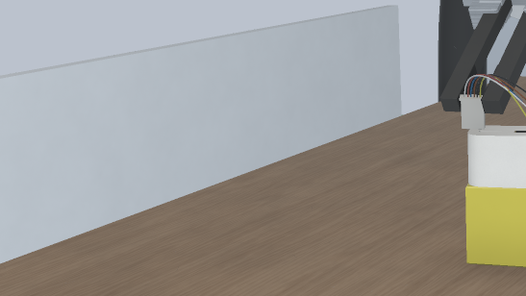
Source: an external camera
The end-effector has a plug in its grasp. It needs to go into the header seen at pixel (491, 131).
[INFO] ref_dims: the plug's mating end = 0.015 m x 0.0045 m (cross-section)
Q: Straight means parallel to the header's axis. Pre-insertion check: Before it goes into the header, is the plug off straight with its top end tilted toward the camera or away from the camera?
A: Its top end is tilted 20.2° toward the camera.

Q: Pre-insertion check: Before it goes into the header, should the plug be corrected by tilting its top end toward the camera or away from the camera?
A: Its top end should be tilted 20.2° away from the camera.

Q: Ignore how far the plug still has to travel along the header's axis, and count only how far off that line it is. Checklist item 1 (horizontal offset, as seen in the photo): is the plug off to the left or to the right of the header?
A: Left

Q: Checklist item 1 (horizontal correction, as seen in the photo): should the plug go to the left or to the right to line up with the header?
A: Right

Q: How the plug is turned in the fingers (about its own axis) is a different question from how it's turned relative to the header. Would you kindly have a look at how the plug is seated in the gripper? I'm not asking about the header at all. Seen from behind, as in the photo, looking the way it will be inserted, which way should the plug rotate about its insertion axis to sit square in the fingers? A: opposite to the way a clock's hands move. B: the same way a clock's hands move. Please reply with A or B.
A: B
